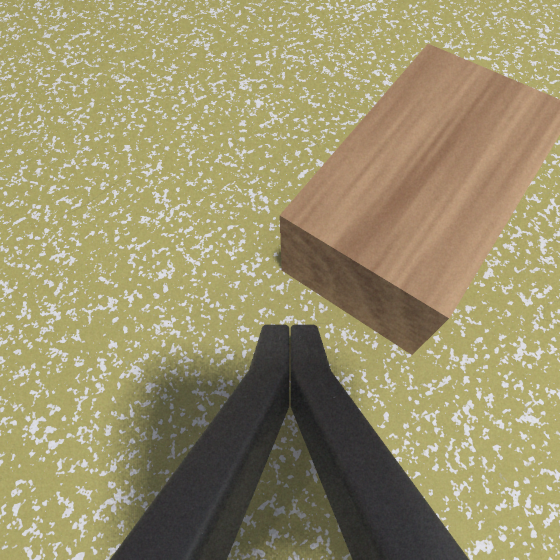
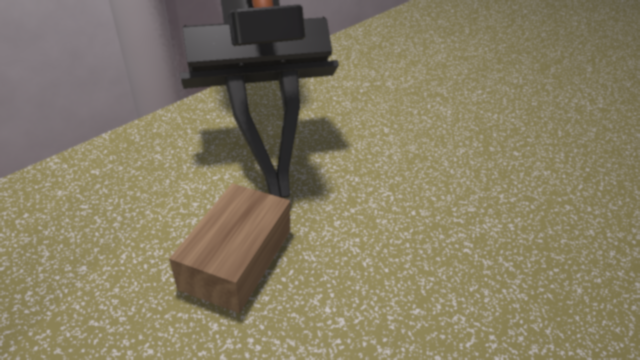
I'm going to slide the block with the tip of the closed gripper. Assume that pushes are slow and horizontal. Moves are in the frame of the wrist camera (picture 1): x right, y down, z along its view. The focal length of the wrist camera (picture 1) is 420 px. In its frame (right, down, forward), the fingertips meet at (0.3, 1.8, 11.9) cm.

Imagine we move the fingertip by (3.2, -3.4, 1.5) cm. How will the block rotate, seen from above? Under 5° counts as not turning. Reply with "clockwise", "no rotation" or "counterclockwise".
no rotation

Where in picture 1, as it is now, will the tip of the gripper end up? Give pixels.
(389, 231)
